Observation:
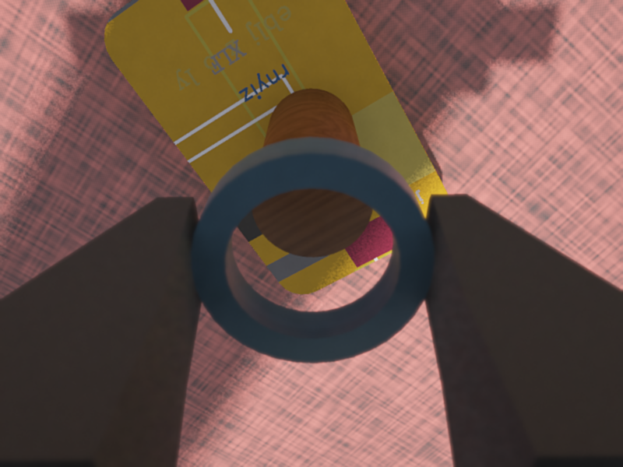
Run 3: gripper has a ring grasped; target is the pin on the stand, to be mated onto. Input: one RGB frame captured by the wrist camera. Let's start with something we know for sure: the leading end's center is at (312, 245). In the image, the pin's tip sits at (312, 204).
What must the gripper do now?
It's lined up and straight, so slide it straight on.
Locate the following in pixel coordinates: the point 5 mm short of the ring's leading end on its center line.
(312, 261)
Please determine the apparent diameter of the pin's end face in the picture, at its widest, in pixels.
122 px
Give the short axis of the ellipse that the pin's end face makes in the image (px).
111 px
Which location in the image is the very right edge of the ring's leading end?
(424, 244)
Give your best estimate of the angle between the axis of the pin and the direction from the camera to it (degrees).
24 deg
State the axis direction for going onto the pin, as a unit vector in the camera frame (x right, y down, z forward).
[0.00, -0.46, 0.89]
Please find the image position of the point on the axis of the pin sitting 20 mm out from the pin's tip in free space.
(312, 258)
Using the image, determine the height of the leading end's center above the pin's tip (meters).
0.016 m
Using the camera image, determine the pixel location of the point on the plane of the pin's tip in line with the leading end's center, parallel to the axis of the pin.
(311, 203)
